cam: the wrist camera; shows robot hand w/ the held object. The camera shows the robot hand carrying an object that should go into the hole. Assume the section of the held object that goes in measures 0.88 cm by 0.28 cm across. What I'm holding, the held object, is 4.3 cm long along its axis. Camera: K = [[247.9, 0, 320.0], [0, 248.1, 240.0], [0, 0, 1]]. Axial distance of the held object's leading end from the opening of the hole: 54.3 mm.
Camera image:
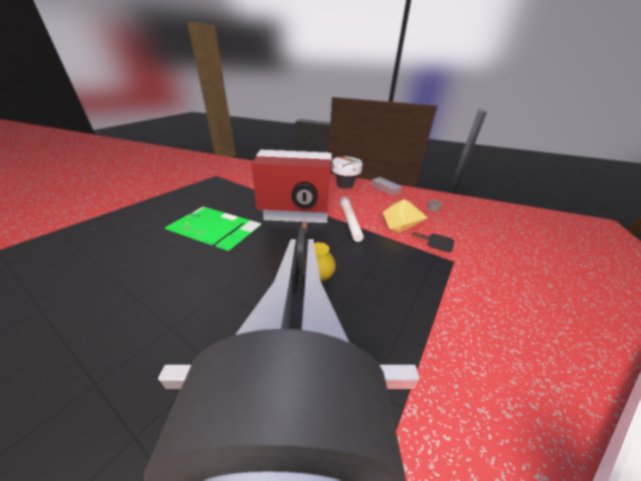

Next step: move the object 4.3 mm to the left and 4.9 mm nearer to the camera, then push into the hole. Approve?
No. That move goes the wrong way. Tilt the object's tail end 3° nearer to the camera, pivoting on its tip. Turn it 2° clockwise, as seen from its tail end. Shift the object 4.3 mm to the left and 4.9 mm further from the camera. Then guide it straight in.
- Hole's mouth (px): [304, 197]
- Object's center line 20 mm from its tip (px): [303, 239]
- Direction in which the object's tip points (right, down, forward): [0.01, -0.63, 0.78]
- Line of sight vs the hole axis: 26°
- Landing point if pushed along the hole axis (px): [309, 193]
